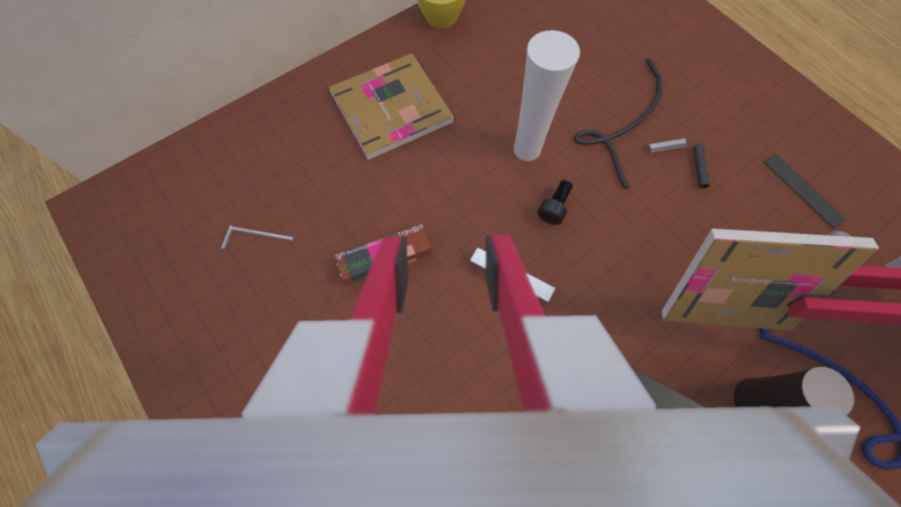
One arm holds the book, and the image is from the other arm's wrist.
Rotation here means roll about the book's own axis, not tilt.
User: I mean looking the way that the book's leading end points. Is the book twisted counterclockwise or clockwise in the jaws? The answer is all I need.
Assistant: clockwise
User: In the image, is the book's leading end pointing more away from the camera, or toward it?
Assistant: toward
